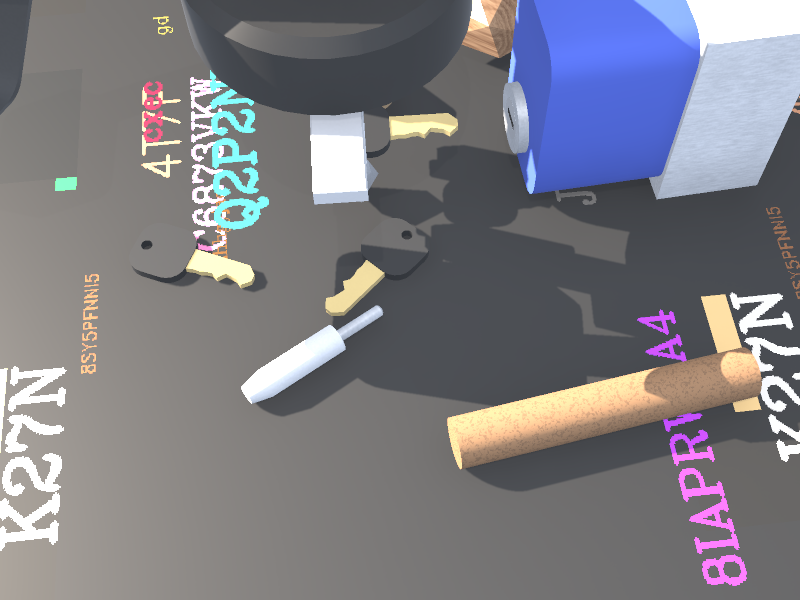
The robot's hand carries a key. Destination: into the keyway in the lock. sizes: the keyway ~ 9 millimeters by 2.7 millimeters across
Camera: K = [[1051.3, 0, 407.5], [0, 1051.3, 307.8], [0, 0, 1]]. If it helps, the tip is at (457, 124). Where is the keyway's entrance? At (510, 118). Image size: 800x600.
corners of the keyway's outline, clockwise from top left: (508, 106), (513, 125), (513, 130), (507, 111)
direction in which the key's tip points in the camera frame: [1.00, -0.07, 0.03]
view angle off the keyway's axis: 78°
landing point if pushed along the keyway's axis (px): (513, 117)
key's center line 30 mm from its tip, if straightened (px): (372, 136)

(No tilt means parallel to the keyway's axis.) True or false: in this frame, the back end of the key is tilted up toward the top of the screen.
True

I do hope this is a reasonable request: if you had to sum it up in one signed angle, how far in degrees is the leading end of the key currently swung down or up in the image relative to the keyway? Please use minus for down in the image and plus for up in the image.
-4°

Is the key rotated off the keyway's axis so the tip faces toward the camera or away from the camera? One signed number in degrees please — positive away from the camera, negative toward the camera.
-4
